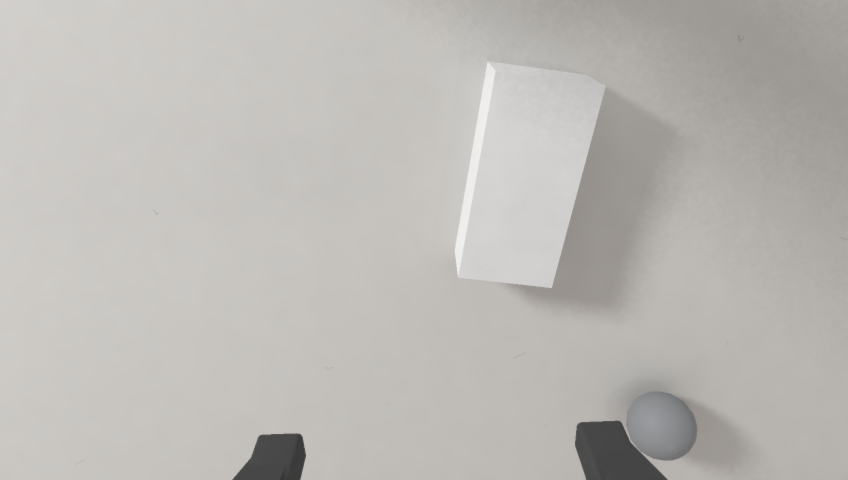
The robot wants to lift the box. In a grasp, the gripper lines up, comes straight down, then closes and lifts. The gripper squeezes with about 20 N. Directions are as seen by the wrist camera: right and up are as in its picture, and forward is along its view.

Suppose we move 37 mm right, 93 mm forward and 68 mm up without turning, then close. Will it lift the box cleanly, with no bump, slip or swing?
Yes

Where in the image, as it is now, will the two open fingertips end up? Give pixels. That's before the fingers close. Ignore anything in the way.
(448, 183) and (603, 176)
